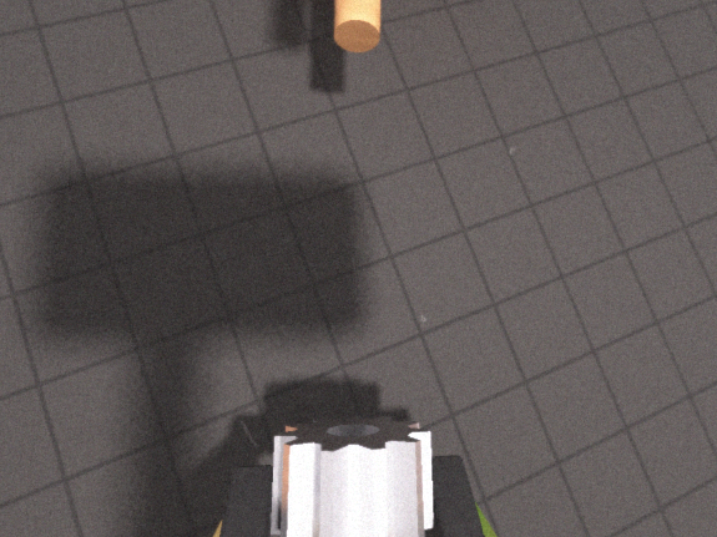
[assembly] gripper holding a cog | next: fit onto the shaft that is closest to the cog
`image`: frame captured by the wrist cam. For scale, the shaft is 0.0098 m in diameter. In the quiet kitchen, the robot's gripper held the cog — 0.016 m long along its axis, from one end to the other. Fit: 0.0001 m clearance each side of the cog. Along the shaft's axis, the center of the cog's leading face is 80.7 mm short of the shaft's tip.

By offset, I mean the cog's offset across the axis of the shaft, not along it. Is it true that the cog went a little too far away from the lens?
Yes

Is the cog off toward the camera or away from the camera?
away from the camera

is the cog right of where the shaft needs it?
yes

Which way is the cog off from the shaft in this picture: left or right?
right

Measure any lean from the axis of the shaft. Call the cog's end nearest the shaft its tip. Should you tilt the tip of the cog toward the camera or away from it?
toward

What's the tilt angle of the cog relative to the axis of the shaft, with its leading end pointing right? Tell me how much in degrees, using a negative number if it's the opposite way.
-1
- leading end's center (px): (353, 429)
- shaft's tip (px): (356, 36)
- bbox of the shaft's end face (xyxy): [334, 19, 379, 52]
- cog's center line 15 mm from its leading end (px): (353, 518)
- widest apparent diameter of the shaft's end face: 46 px
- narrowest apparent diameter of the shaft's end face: 32 px
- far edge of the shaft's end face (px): (356, 52)
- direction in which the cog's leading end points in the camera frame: [-0.01, -0.98, 0.21]
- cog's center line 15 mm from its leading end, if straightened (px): (351, 515)
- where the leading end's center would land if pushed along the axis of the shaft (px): (361, 47)
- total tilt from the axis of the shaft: 4°
